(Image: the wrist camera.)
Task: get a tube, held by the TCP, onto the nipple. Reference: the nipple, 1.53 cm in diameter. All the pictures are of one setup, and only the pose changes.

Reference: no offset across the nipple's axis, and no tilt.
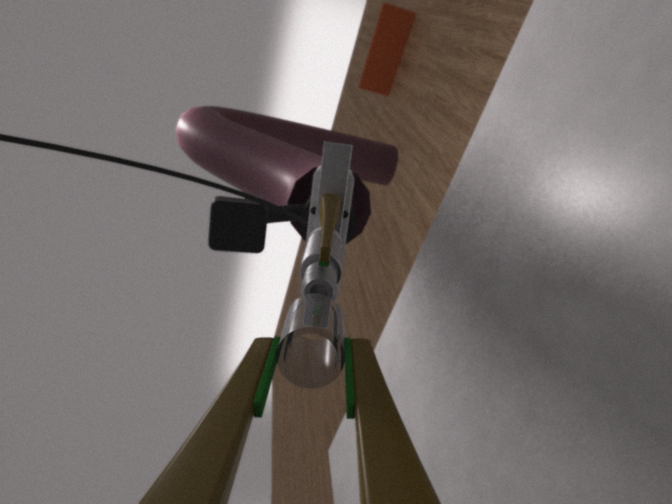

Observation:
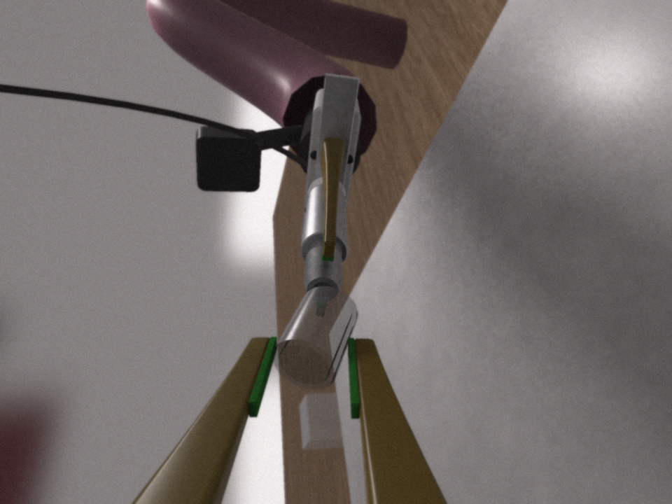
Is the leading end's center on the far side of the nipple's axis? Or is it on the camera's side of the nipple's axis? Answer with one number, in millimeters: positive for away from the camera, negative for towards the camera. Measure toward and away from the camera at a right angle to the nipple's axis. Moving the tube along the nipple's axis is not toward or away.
-2.2
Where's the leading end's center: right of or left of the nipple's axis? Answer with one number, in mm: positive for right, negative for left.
3.0
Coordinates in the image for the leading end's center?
(330, 309)
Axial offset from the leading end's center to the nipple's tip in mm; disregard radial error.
13.5 mm

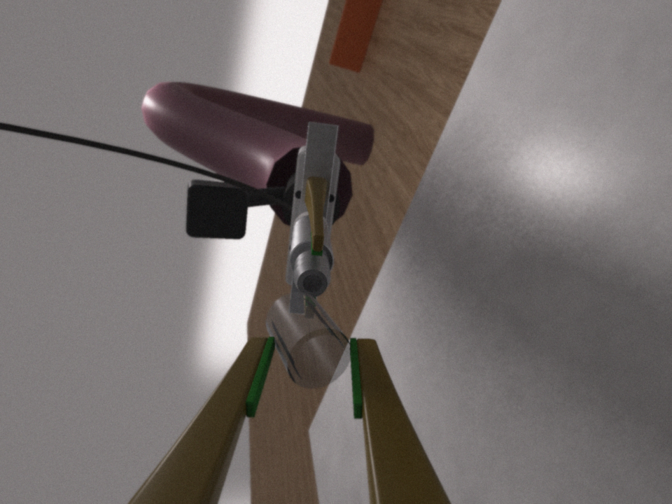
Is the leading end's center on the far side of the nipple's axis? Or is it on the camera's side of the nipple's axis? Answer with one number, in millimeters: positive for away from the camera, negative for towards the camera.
4.4
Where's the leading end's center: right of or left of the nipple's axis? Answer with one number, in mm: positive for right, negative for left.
-6.5
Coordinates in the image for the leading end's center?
(294, 318)
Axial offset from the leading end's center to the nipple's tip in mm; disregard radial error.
21.0 mm

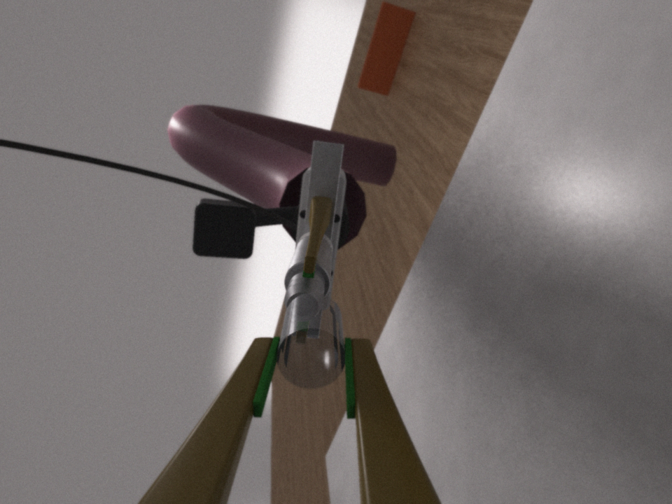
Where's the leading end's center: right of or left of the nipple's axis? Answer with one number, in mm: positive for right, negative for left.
4.6
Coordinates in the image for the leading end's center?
(313, 318)
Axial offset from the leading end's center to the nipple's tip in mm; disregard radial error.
9.8 mm

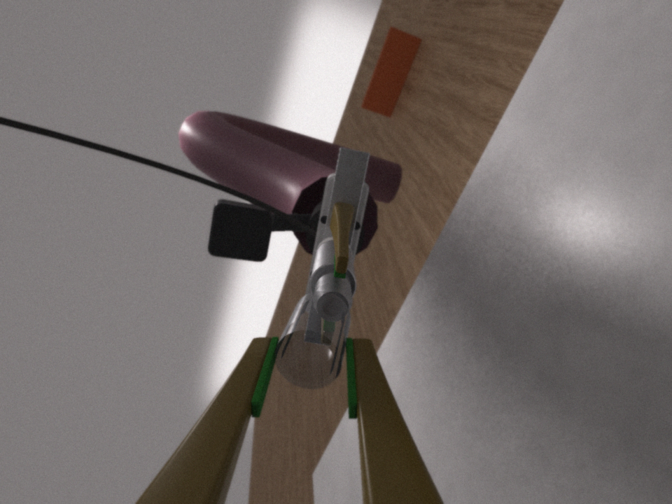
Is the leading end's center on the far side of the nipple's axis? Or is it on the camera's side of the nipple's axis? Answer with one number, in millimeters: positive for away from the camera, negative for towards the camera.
0.3
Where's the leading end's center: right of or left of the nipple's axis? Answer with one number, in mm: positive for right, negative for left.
-3.4
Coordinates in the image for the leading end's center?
(322, 316)
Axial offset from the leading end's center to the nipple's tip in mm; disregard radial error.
9.3 mm

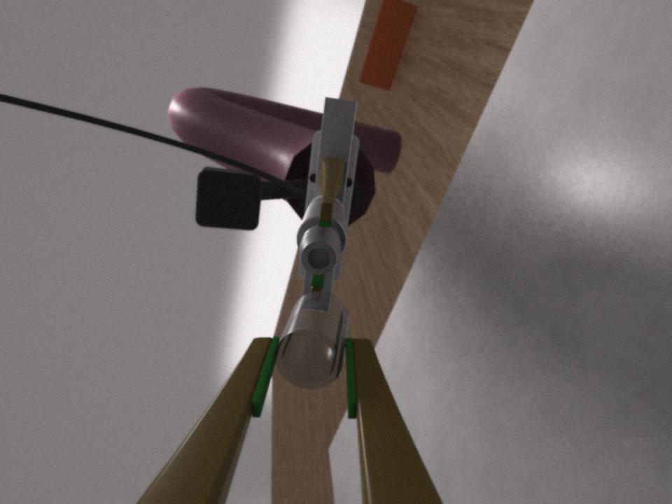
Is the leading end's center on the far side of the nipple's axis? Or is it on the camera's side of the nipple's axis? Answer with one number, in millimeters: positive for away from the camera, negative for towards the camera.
20.8
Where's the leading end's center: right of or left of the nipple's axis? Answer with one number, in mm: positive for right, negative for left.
3.1
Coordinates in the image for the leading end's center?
(320, 316)
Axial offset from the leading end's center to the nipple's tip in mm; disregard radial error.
1.3 mm

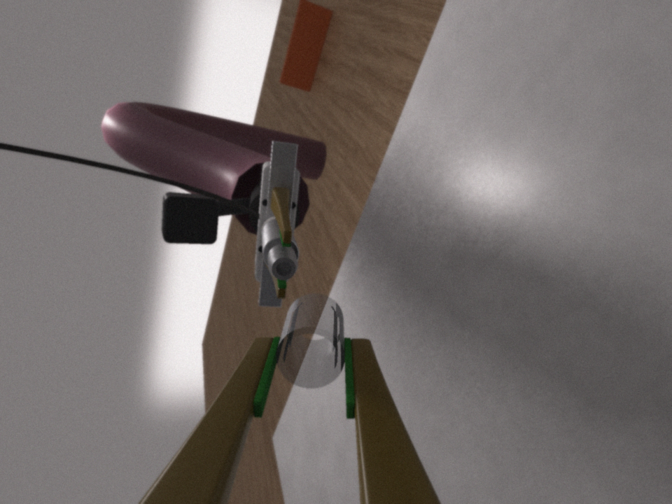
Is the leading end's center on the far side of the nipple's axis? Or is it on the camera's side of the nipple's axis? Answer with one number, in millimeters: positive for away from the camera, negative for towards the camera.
-0.2
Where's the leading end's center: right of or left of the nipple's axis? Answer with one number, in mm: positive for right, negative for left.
7.5
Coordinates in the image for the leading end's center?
(315, 319)
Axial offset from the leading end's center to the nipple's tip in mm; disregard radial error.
63.8 mm

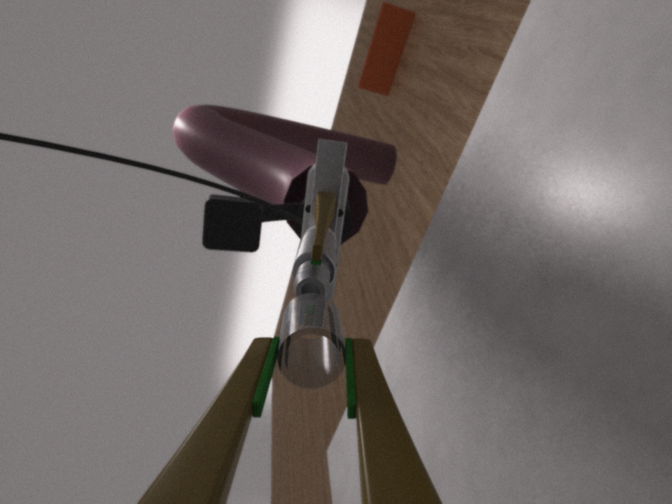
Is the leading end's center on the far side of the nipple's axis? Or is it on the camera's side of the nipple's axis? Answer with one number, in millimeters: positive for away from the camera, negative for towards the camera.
1.0
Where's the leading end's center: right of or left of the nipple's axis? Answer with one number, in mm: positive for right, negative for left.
1.9
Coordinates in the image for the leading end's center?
(311, 319)
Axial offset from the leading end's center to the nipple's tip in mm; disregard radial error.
23.4 mm
